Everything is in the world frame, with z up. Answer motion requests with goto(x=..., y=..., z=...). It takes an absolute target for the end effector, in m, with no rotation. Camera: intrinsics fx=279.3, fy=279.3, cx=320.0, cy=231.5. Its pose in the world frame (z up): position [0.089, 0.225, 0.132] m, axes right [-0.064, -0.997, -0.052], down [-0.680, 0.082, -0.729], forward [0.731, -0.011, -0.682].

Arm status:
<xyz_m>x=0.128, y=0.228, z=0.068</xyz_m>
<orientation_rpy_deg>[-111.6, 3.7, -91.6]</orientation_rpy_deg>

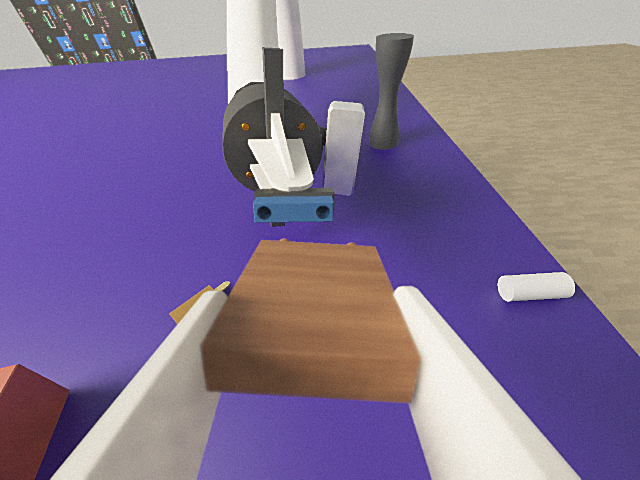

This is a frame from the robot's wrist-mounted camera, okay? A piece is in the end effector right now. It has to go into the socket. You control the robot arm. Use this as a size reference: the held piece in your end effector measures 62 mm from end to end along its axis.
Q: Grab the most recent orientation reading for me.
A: [-111.6, 3.7, -91.6]
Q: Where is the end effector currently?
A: x=0.128, y=0.228, z=0.068
